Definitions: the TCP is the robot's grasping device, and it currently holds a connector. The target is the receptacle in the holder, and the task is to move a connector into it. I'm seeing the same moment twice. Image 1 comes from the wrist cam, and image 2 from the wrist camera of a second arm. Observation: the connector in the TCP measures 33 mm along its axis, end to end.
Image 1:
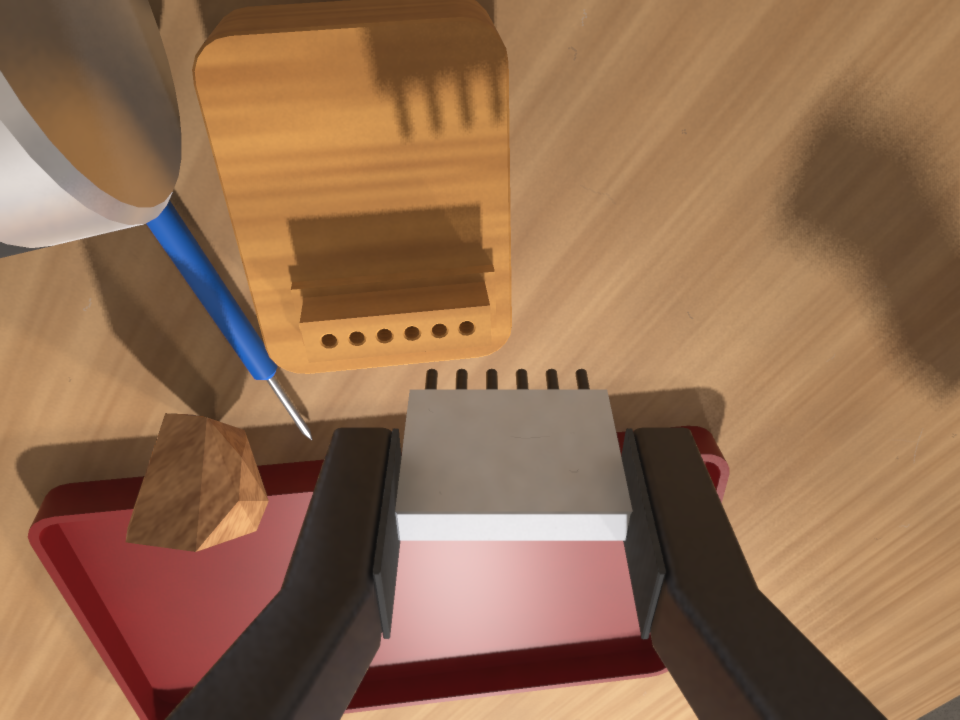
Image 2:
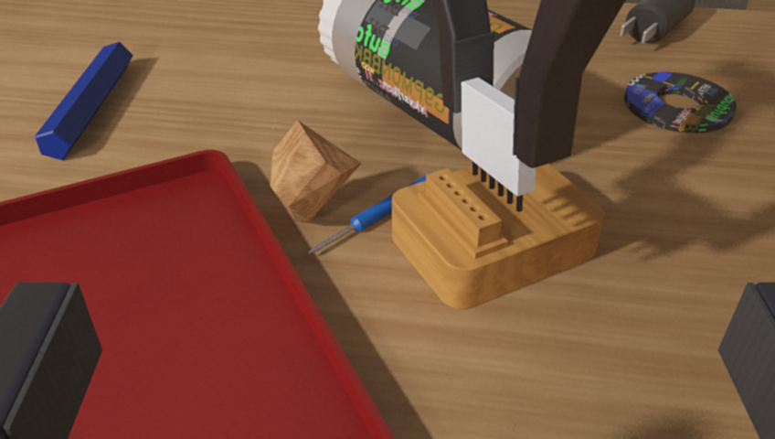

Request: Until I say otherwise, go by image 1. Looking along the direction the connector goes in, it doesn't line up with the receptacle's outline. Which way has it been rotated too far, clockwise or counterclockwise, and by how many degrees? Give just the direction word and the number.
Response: clockwise 2

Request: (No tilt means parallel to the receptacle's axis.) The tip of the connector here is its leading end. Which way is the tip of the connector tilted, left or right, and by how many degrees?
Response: Right, 6 degrees

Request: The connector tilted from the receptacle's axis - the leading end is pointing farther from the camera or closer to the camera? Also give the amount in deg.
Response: Closer, 1 degree

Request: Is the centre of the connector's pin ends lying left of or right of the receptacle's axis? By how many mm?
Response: Right, 18.1 mm

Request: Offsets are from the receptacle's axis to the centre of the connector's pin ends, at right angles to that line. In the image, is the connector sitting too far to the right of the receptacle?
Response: Yes
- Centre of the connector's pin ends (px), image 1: (506, 373)
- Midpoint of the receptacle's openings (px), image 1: (398, 334)
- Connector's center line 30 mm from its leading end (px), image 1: (512, 512)
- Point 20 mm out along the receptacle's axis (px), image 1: (400, 405)
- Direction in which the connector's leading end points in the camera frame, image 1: [0.00, -0.62, 0.78]
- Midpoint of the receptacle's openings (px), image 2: (462, 196)
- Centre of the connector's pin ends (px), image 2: (496, 191)
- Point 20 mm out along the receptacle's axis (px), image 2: (466, 148)
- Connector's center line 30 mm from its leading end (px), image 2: (497, 105)
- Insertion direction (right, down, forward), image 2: [0.00, 0.78, 0.62]
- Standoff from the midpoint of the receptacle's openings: 14.4 mm
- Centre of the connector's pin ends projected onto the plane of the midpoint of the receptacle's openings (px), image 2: (492, 226)
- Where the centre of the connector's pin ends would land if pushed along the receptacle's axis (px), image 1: (495, 325)
